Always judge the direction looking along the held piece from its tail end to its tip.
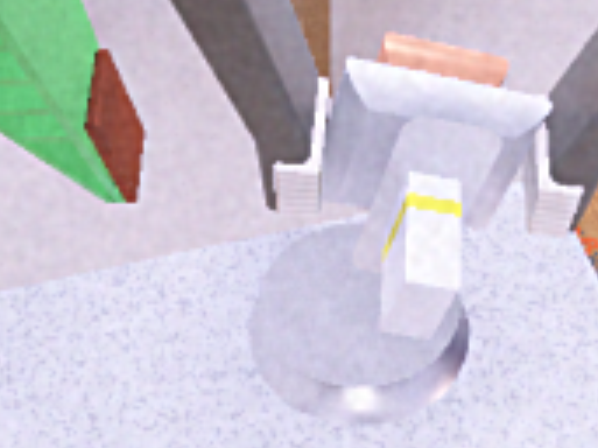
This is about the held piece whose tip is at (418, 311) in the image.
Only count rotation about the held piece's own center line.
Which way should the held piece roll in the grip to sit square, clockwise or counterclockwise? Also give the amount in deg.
10 degrees clockwise
